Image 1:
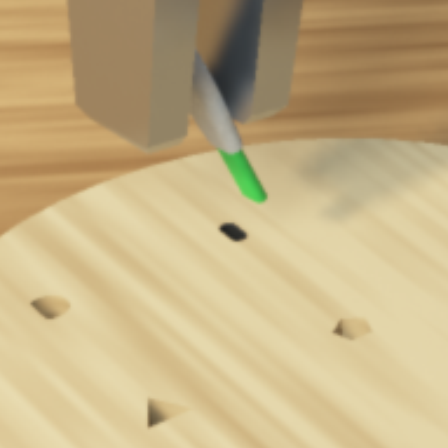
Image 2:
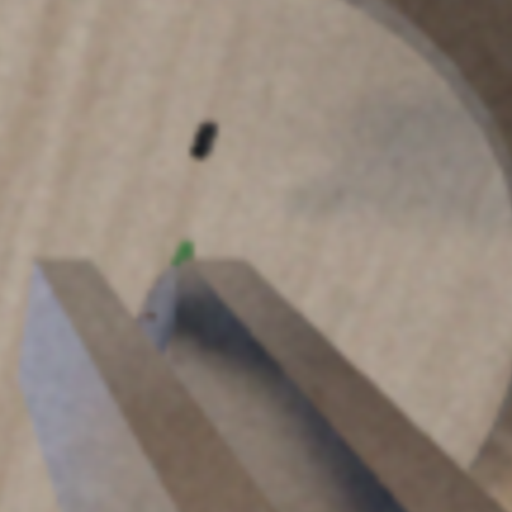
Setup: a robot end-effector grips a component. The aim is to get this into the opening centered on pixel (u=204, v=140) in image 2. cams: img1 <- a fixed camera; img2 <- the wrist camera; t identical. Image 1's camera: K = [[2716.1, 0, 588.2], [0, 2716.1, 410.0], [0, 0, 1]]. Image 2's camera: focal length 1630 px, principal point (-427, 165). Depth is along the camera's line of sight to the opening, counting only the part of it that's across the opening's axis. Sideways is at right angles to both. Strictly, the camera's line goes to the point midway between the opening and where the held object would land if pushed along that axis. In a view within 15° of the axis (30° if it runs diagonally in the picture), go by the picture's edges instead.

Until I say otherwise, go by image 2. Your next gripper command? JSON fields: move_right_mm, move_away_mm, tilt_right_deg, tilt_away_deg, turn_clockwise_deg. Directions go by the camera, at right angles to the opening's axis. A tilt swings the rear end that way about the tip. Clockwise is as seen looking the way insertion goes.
{"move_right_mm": 7.3, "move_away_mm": -7.3, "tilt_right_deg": 16, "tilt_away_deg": 12, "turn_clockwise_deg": 7}
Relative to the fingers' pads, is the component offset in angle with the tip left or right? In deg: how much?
28° right
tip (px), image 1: (255, 195)
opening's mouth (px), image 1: (233, 232)
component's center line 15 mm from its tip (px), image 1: (212, 117)
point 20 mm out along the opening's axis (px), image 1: (218, 107)
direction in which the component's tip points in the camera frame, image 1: [0.28, 0.62, 0.73]
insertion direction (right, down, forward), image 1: [0.02, 0.80, 0.60]
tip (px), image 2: (185, 255)
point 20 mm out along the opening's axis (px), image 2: (240, 212)
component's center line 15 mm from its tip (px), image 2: (163, 306)
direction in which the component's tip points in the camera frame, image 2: [0.47, -0.33, 0.82]
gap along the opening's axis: 11.7 mm
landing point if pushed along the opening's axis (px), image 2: (167, 212)
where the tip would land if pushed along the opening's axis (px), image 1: (263, 267)
